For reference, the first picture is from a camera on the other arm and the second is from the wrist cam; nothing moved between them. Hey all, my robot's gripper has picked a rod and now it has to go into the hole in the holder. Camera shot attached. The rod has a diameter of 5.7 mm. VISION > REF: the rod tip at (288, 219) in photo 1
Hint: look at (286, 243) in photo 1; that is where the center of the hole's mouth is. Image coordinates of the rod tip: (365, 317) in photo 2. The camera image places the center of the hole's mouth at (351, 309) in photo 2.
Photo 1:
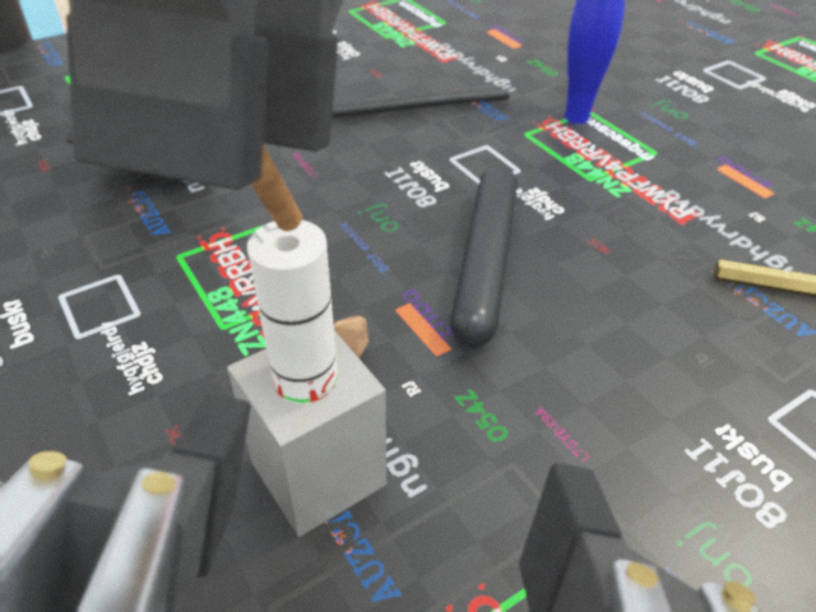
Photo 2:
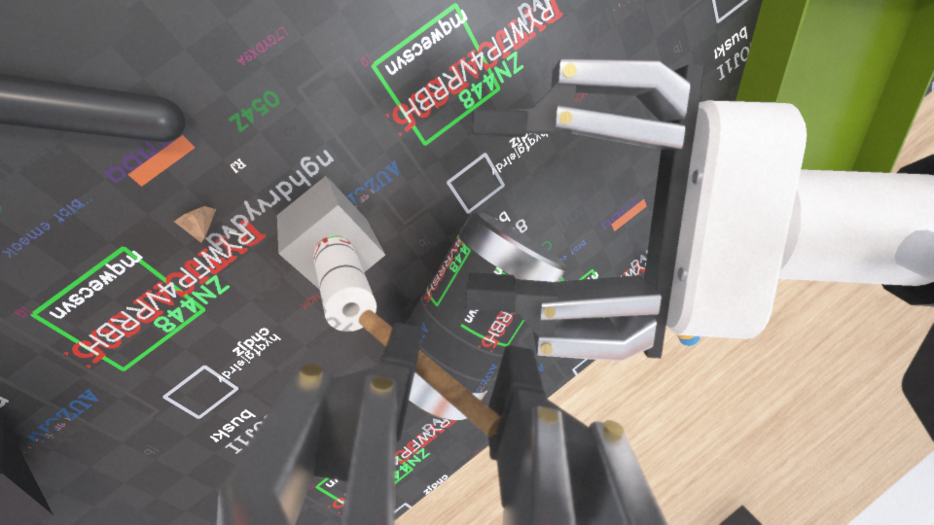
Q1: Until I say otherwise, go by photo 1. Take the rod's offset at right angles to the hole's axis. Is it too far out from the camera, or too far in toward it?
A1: Too far in toward the camera, 3.9 mm.
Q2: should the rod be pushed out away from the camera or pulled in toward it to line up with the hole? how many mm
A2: pushed out away from the camera, 3.9 mm
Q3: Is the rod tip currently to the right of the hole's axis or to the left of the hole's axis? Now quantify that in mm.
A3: right, 1.1 mm
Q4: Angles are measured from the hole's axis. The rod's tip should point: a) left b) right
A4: a
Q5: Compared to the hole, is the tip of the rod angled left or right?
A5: Right.
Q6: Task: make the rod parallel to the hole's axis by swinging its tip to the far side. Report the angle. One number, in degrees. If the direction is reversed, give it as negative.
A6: -23
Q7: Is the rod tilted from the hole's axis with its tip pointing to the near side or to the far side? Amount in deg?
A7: far side, 23°
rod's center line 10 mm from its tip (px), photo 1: (275, 195)
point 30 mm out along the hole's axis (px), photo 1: (270, 122)
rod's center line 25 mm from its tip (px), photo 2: (415, 359)
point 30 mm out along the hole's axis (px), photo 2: (366, 362)
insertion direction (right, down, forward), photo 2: [-0.37, -0.40, 0.84]
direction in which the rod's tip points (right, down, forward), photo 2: [-0.71, -0.42, 0.56]
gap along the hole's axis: 9.3 mm
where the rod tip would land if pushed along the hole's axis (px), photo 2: (361, 303)
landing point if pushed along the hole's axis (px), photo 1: (293, 253)
